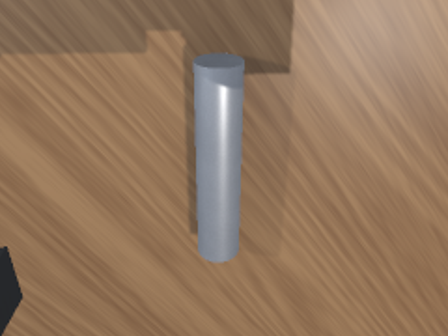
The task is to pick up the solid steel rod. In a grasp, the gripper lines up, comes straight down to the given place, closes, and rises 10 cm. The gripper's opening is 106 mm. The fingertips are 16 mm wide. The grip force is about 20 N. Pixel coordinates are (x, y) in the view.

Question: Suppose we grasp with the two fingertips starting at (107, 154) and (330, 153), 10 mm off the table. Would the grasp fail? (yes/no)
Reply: no
